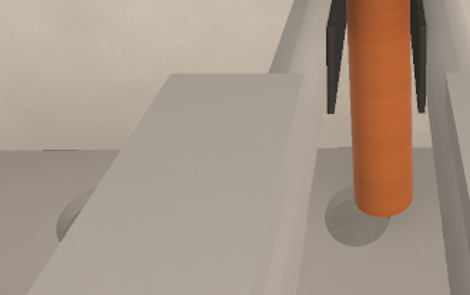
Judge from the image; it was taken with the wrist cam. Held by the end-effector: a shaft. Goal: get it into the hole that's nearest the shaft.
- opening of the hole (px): (357, 214)
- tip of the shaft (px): (383, 195)
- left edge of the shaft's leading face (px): (353, 196)
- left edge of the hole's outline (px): (324, 215)
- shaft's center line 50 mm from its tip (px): (378, 13)
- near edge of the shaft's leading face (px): (384, 217)
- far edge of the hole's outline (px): (357, 185)
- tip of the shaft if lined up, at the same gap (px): (357, 209)
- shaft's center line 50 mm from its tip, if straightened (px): (384, 48)
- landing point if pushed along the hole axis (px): (383, 200)
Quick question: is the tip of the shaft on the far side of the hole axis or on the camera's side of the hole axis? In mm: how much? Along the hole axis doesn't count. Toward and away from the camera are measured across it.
far side, 3.5 mm
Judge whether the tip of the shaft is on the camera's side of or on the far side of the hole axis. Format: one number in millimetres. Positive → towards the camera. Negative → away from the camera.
-3.5
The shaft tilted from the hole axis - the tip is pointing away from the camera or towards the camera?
towards
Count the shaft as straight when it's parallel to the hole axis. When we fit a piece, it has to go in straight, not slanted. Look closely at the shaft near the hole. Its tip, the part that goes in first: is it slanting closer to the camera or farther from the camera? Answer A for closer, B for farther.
A
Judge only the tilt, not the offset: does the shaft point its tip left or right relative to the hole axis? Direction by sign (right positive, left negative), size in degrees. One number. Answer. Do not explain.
1
